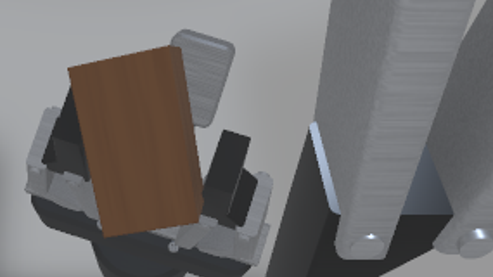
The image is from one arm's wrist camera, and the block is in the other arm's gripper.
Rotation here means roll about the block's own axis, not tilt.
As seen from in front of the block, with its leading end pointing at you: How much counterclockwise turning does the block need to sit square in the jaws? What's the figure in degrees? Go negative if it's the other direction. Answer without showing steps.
-27

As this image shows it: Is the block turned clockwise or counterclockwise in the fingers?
Counterclockwise

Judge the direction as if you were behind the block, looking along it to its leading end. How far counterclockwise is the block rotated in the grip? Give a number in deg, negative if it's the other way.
-27

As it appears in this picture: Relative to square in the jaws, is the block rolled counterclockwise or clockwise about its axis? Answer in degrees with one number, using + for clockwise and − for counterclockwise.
-27
